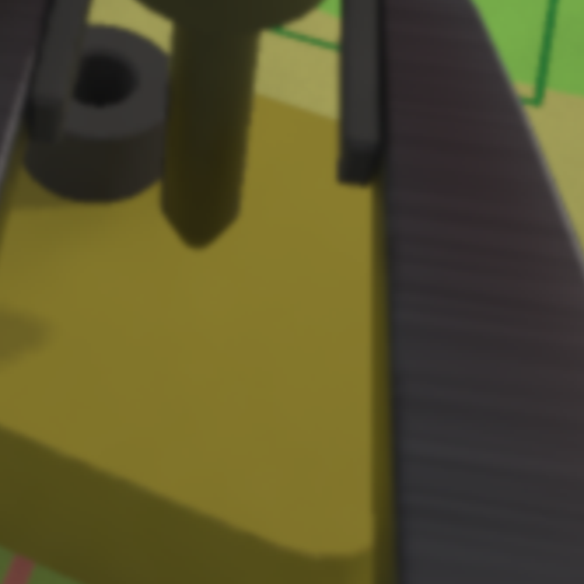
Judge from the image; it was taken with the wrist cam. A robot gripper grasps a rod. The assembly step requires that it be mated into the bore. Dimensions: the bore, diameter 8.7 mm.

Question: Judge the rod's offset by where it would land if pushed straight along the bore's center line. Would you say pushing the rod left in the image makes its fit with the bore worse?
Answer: No
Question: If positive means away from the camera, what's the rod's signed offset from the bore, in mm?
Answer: -23.8 mm
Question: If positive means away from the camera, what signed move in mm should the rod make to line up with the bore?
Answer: +23.8 mm
